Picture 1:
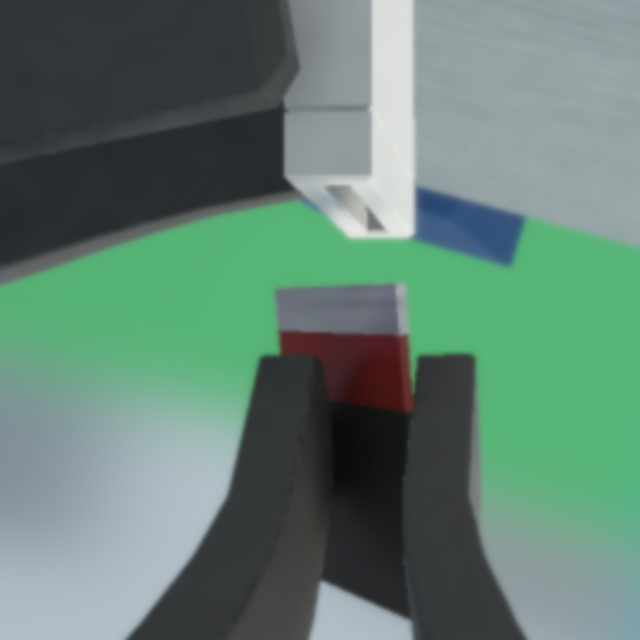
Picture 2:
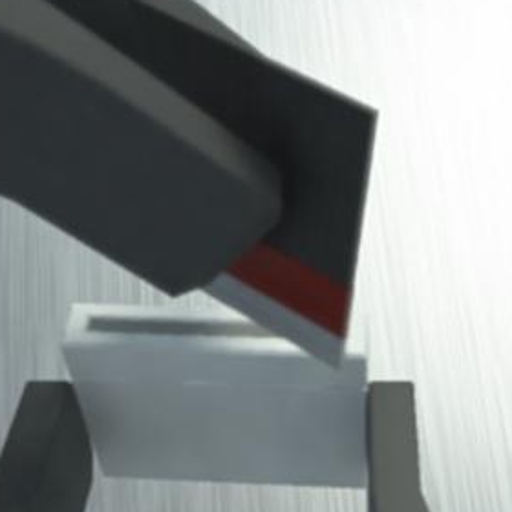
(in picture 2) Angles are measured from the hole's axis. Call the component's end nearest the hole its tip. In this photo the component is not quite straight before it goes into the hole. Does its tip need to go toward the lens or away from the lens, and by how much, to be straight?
Away from the lens, 2°
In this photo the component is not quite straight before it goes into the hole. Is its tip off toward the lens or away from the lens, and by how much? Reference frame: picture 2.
Toward the lens, 2°
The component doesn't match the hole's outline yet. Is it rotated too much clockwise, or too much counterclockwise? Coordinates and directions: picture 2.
It's rotated too much clockwise.
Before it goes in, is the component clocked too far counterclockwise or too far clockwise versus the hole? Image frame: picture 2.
clockwise
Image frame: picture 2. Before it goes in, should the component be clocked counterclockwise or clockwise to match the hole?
counterclockwise
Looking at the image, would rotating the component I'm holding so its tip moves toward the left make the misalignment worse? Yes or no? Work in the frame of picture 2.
Yes
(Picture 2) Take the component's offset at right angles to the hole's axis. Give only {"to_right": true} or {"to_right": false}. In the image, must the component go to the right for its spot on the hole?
{"to_right": false}
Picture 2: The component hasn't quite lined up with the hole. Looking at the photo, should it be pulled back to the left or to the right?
It should be pulled back to the left.
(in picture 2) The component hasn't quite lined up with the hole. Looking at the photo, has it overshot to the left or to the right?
It has overshot to the right.
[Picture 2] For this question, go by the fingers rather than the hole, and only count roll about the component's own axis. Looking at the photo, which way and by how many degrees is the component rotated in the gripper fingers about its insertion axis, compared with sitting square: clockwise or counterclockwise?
clockwise, 32°
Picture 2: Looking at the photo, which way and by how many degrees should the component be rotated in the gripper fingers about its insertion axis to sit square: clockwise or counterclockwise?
counterclockwise, 32°
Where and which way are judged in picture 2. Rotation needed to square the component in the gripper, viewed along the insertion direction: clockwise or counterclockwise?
Counterclockwise
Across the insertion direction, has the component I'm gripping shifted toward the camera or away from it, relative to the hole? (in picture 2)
It has shifted toward the camera.
